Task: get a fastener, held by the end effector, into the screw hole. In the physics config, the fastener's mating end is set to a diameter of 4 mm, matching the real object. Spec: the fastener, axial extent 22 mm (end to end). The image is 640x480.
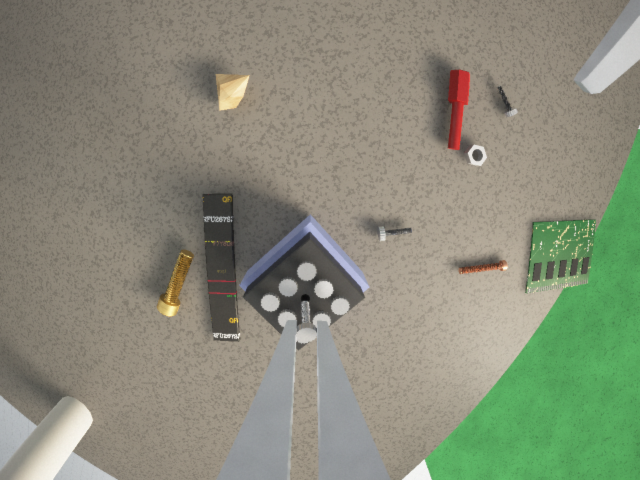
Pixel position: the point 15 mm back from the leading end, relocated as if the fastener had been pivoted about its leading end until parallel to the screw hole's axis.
(304, 316)

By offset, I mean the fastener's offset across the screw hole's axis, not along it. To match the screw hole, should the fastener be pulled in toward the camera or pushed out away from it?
Pushed out

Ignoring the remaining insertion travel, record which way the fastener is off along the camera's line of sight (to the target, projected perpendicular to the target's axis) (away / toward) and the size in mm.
Toward, 2.2 mm

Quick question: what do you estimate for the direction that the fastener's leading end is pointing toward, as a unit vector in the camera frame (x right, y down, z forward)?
[-0.06, -0.50, 0.86]

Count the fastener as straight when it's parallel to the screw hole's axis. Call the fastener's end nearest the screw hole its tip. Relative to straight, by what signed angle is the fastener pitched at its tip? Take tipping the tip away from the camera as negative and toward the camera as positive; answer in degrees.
+18°

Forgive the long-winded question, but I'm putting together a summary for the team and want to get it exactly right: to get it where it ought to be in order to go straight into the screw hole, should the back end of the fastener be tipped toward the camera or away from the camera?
Toward

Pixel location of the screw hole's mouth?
(305, 298)

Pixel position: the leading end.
(305, 303)

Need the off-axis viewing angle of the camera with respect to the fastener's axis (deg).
41

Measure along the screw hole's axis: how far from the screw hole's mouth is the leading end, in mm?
12.1 mm

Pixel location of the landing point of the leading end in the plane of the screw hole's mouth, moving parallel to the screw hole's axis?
(305, 294)

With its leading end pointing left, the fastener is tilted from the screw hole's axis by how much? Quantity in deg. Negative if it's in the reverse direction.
3

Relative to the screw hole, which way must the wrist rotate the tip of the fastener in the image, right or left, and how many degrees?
Right, 3 degrees
